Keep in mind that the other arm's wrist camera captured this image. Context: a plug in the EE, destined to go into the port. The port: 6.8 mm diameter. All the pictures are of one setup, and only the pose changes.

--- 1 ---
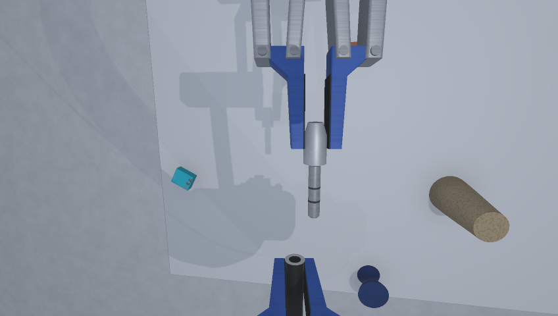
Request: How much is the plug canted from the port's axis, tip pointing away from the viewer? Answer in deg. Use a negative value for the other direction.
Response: 0
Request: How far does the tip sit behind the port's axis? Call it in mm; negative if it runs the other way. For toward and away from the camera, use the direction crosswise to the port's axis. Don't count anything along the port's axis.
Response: 3.3
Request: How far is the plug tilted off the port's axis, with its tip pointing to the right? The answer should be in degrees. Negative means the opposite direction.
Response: 0
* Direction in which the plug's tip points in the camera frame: [0.01, 0.98, 0.22]

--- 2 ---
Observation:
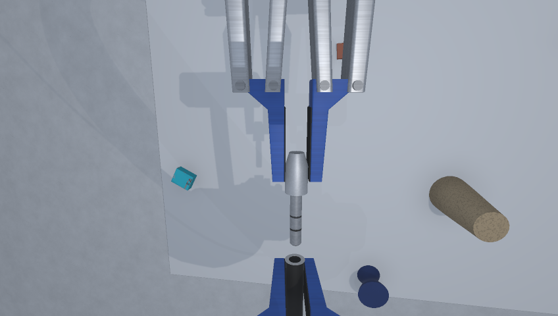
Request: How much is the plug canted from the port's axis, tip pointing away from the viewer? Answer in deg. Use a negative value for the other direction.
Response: 0
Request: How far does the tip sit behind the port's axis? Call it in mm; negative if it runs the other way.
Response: 0.0
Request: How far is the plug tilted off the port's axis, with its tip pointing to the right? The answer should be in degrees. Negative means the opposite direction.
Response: 0
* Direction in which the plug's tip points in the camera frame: [0.00, 0.98, 0.22]

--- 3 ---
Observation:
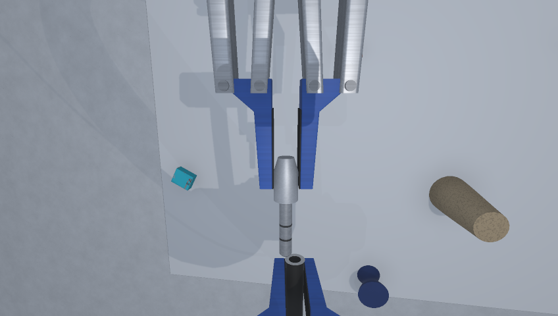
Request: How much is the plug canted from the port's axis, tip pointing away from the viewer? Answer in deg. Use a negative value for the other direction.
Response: 0
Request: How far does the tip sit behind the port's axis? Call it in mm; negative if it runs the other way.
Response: -10.2
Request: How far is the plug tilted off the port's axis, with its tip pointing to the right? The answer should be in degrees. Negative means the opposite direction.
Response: 0
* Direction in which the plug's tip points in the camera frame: [0.00, 0.98, 0.22]

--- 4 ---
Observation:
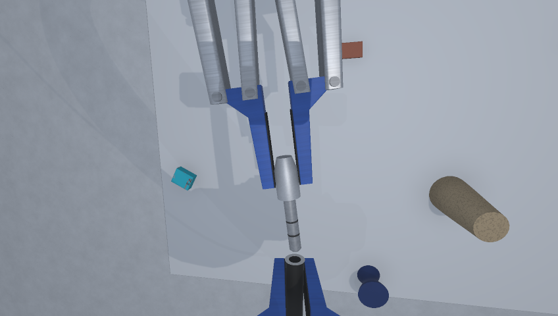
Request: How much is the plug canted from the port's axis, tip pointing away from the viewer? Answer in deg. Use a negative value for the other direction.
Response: -1
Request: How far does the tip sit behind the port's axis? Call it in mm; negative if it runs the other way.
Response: -3.8
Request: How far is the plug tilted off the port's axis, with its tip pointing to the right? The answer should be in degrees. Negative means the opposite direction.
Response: 7
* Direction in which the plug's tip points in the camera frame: [0.12, 0.97, 0.20]

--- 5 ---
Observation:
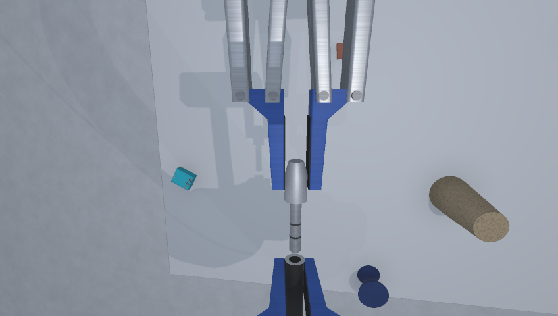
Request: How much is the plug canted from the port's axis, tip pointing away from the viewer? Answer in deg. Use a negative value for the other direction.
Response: 0
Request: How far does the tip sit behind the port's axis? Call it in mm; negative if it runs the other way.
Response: 0.0
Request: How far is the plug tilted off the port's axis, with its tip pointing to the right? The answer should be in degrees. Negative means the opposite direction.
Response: 0
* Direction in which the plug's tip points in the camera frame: [0.00, 0.98, 0.22]

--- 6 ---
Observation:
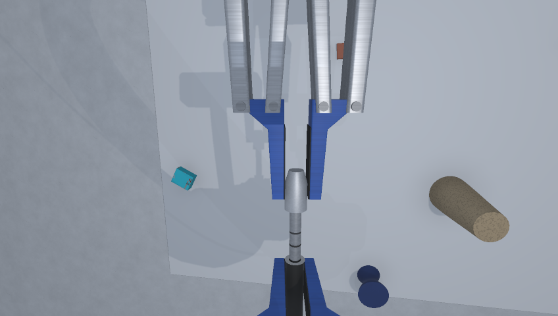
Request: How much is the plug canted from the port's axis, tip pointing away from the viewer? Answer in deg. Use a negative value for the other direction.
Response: 0
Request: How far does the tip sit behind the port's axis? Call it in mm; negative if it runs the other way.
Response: 0.0
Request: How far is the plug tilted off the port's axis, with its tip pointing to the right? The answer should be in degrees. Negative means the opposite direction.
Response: 0
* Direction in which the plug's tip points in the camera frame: [0.00, 0.98, 0.22]

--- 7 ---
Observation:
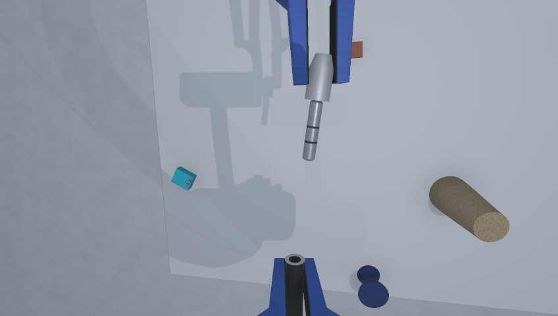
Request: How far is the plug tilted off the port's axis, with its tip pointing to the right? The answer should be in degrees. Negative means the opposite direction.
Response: -7
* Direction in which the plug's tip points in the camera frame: [-0.12, 0.97, 0.22]

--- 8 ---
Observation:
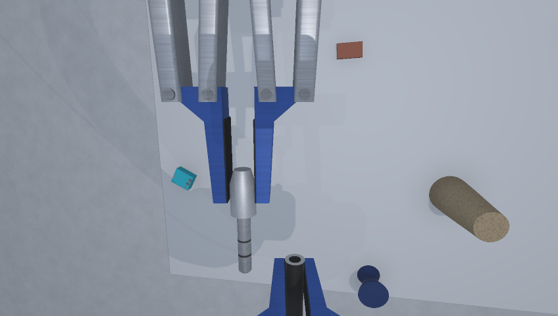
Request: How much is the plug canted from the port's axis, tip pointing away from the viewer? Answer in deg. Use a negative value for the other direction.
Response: 0
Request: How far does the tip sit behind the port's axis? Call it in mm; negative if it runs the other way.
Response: -17.8
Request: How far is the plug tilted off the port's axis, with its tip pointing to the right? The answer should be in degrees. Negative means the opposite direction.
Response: 0
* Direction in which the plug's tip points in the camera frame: [0.00, 0.98, 0.22]
